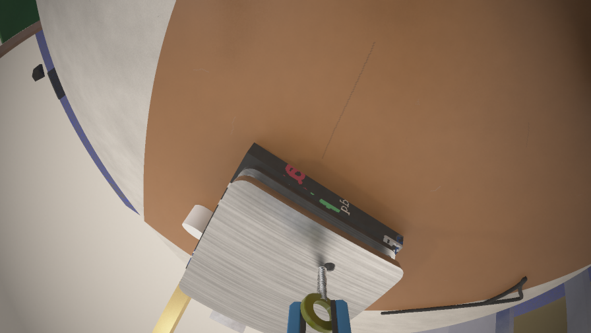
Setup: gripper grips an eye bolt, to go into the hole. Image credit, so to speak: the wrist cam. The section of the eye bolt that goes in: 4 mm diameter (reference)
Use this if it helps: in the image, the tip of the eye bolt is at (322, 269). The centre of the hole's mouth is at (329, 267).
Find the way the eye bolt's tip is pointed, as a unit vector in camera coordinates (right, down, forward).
[0.10, -0.25, 0.96]

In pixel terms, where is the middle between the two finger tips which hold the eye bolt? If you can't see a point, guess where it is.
(318, 303)

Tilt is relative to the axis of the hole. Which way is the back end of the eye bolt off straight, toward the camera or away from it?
Toward the camera, by 4°.

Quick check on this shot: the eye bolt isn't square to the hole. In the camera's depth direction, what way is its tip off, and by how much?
Away from the camera, 4°

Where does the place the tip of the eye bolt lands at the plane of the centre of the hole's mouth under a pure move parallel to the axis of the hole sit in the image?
(322, 268)

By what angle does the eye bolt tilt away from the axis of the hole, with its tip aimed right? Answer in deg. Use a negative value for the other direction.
2

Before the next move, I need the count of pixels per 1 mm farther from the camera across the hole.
1.6

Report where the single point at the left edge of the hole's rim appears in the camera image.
(323, 267)

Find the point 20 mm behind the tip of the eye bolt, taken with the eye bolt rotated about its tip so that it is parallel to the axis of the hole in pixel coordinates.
(323, 304)

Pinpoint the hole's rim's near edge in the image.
(328, 263)

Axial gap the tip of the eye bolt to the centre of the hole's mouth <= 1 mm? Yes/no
yes

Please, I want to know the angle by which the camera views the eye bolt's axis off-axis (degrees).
40

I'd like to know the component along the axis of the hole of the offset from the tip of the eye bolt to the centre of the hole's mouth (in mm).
0.7

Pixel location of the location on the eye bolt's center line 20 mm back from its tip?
(321, 302)

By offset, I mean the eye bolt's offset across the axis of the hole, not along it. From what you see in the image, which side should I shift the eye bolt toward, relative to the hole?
The right

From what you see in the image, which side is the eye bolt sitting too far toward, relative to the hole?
The left
